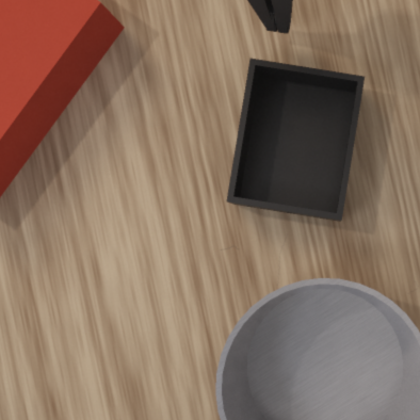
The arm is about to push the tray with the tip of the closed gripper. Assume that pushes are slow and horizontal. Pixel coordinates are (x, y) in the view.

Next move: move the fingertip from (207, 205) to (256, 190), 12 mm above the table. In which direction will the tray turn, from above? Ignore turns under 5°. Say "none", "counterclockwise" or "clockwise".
counterclockwise

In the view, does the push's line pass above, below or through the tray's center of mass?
Below it

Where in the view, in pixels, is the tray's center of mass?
(297, 143)

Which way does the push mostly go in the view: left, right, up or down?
right
